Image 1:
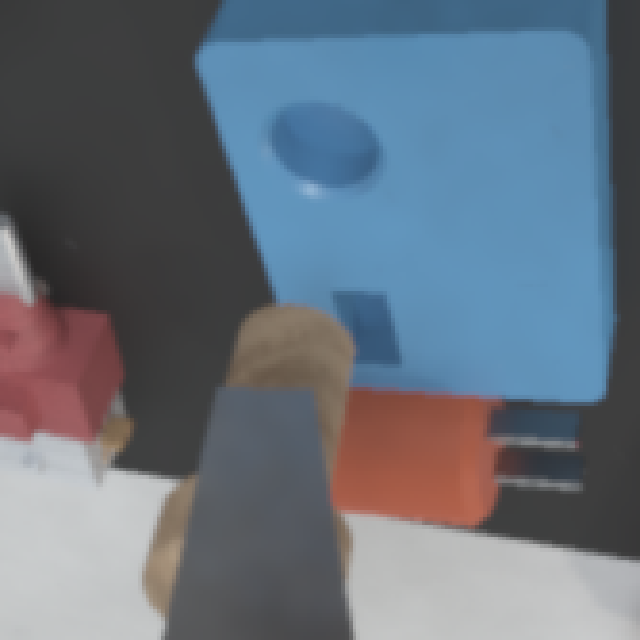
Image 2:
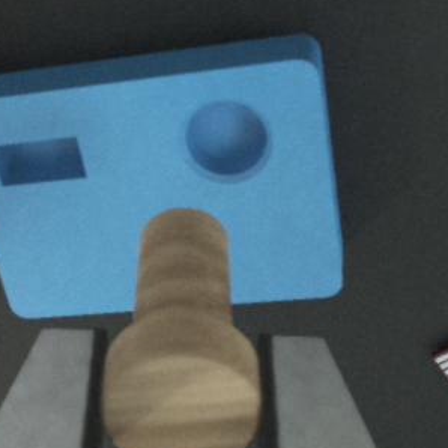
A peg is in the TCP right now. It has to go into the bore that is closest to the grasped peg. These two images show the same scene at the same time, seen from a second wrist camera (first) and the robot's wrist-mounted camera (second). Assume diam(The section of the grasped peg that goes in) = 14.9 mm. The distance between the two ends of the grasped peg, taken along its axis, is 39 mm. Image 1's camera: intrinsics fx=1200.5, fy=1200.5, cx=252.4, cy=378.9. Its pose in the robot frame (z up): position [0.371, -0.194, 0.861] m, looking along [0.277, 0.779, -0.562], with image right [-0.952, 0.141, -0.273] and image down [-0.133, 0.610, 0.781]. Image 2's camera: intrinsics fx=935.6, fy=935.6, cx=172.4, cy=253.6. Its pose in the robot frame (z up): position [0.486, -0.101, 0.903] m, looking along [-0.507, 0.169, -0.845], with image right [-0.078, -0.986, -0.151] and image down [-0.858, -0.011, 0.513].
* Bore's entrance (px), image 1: (321, 152)
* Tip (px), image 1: (296, 347)
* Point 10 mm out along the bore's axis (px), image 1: (303, 202)
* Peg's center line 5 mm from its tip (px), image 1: (289, 374)
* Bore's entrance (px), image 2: (225, 141)
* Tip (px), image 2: (183, 244)
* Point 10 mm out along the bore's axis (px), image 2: (219, 164)
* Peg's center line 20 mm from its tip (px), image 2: (182, 324)
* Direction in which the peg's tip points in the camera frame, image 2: [0.02, -0.61, 0.79]
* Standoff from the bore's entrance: 31.8 mm
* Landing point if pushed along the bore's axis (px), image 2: (206, 161)
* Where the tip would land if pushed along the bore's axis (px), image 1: (352, 175)
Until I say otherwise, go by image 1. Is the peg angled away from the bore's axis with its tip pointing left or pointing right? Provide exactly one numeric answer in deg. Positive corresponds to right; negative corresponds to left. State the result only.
-4
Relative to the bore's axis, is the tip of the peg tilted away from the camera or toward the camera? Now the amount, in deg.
9° away
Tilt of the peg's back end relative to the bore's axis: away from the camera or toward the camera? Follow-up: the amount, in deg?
9° toward
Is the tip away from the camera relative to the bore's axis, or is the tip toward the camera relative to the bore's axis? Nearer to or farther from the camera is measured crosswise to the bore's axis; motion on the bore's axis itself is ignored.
Away
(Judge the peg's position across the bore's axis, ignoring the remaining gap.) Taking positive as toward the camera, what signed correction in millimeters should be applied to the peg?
+2.2 mm
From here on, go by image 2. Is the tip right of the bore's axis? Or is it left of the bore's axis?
Left
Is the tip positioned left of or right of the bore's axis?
Left
